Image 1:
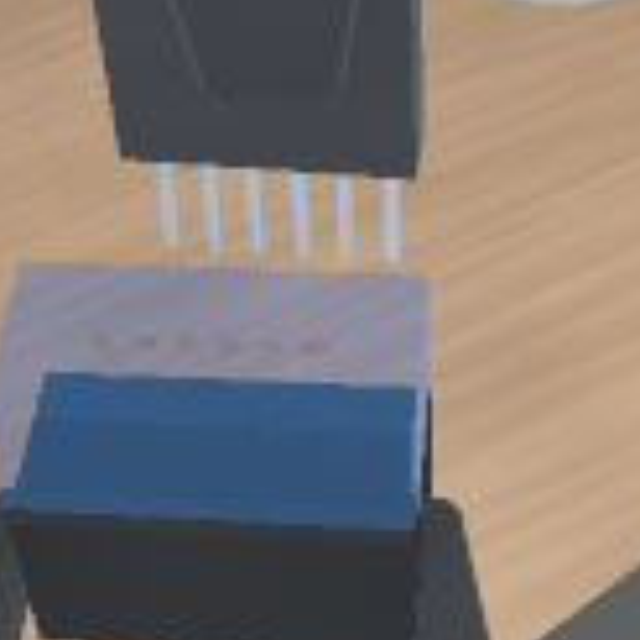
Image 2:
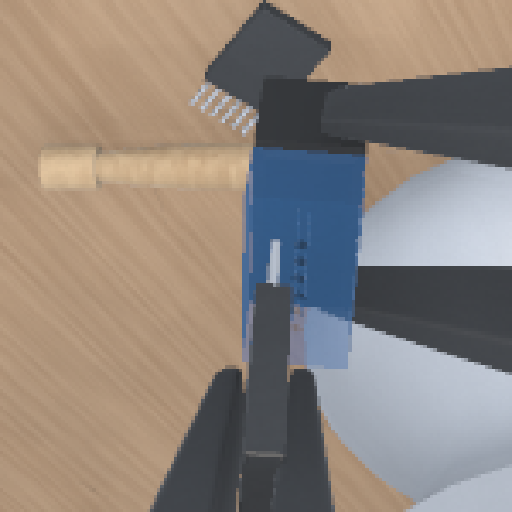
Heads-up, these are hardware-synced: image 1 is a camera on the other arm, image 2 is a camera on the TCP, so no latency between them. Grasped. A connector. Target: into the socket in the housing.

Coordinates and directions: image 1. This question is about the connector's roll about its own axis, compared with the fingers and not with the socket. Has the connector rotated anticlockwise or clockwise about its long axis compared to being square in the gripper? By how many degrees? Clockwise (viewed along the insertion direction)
clockwise, 10 deg
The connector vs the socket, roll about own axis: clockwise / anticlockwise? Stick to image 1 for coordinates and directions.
clockwise
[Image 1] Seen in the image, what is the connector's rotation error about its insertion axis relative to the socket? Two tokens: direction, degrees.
clockwise 3
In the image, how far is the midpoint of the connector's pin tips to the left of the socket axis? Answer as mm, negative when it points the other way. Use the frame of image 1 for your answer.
-5.0
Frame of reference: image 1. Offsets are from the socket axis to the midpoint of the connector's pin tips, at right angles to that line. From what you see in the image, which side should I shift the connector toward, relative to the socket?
The left
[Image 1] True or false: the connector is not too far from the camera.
False
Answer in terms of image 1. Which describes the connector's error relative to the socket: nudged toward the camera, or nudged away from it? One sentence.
It's nudged away from the camera.
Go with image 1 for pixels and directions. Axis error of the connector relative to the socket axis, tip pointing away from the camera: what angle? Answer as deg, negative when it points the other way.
2
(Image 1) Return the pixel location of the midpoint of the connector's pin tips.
x=281, y=248
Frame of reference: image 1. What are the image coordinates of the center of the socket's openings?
x=205, y=342
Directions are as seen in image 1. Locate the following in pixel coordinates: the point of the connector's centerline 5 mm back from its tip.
x=275, y=185
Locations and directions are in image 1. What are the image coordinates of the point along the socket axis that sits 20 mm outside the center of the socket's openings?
x=169, y=71
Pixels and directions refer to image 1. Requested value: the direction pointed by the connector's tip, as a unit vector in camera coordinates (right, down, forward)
[0.01, 0.64, 0.77]
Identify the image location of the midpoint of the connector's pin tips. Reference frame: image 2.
x=270, y=288
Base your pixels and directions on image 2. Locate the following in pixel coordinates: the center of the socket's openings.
x=298, y=288
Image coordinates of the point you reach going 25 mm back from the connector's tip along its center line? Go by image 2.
x=260, y=476
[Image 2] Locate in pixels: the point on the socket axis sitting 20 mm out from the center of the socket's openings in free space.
x=286, y=425
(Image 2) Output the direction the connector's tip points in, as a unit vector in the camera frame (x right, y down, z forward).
[-0.06, -0.70, 0.71]
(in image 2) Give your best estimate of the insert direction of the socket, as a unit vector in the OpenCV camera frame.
[-0.02, -0.70, 0.72]
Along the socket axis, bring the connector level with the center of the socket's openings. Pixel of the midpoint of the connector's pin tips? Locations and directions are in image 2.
x=274, y=256
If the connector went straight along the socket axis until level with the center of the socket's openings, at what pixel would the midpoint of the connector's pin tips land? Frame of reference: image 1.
x=287, y=311
